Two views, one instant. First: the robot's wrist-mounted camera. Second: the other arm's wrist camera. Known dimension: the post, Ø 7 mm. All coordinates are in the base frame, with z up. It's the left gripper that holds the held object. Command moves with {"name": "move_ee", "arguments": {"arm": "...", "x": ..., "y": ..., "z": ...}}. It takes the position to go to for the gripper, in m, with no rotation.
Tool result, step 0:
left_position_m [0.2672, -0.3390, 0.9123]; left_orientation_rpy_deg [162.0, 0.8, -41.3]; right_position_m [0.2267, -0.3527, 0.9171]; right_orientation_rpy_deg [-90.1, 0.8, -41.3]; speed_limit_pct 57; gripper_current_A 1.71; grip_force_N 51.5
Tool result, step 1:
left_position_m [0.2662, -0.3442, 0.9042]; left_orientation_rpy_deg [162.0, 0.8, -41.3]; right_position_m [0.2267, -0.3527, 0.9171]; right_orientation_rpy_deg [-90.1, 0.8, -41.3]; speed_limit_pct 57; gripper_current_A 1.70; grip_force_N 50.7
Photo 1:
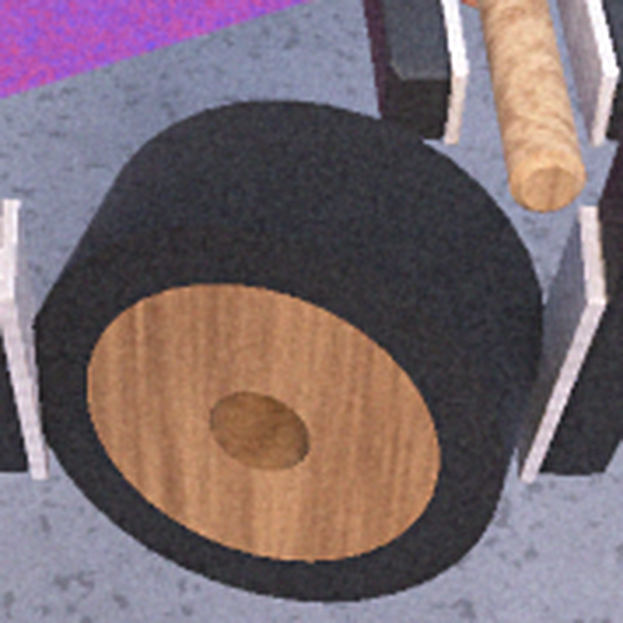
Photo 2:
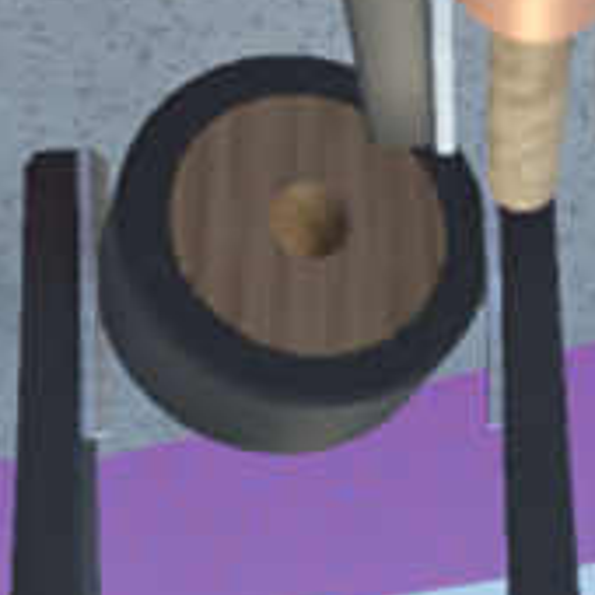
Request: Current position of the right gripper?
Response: [0.2267, -0.3527, 0.9171]
